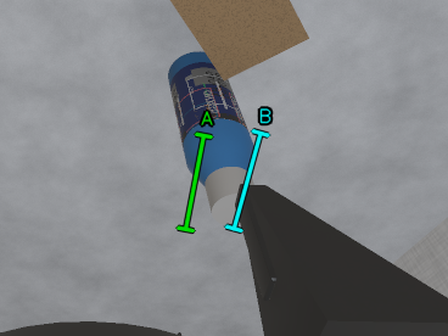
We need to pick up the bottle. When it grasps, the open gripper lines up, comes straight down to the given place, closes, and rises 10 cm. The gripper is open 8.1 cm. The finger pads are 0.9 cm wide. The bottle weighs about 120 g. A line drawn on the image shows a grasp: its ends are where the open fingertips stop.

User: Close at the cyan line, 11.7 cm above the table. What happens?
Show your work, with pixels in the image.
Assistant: Open fingertips: [234, 228] and [260, 133]
Way in: clear.
The fingers overlap it by 1.5 cm from their tips.
Width at the pads: 2.6 cm
Once gripped, the pads press on it about 10° from head-on.
Weight: about 120 g
Center of mass: [210, 122], 0.9 cm horizontally from the middle of where it's gripped
The pads can hold that.
Answer: It's held firmly, and lifts cleanly.
